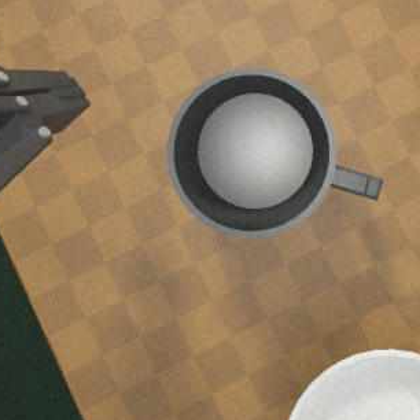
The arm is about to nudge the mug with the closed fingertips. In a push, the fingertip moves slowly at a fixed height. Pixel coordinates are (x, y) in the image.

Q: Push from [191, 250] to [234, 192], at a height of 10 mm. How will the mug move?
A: It slides along with almost no turn.

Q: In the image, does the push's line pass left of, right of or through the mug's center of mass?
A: Through it

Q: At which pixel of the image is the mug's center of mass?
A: [263, 153]

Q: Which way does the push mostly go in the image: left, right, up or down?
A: up
